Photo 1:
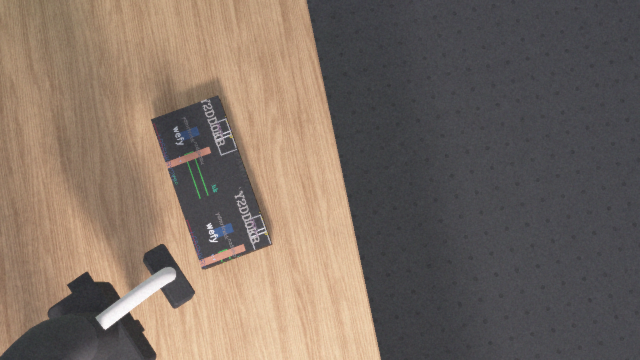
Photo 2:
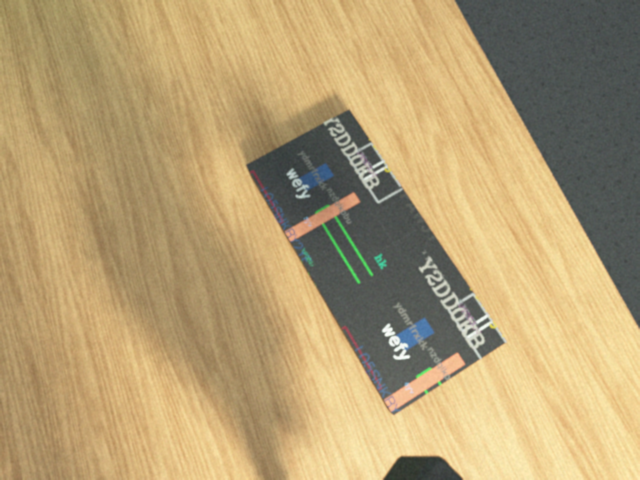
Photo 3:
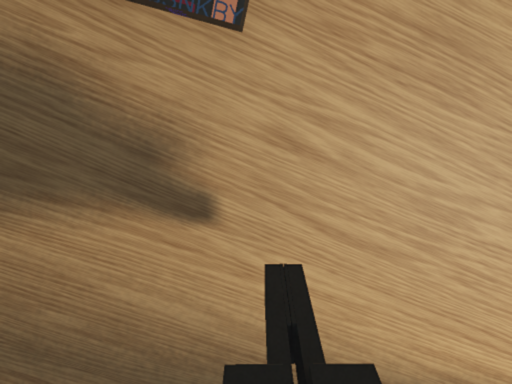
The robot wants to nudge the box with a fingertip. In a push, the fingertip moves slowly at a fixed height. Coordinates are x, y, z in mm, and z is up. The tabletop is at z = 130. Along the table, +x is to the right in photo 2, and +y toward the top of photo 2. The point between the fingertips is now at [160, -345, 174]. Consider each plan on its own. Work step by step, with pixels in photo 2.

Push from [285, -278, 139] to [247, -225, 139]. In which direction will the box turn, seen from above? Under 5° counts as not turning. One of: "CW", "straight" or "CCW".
Center of mass: [367, 252]
Path: [500, 430] to [435, 343]
The line of the push goes through the center of mass.
That leaves almost no lever to turn it.
Answer: straight

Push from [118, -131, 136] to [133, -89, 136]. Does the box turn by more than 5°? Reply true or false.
Center of mass: [367, 252]
Path: [247, 210] to [269, 156]
Looking along the push, its line passes 91 mm left of the center of mass.
Pushing on the left turns it clockwise.
Answer: true

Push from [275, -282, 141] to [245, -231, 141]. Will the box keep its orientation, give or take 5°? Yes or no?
Center of mass: [367, 252]
Path: [486, 437] to [432, 352]
Looking along the push, its line passes 1 mm right of the center of mass.
That leaves almost no lever to turn it.
Answer: Yes
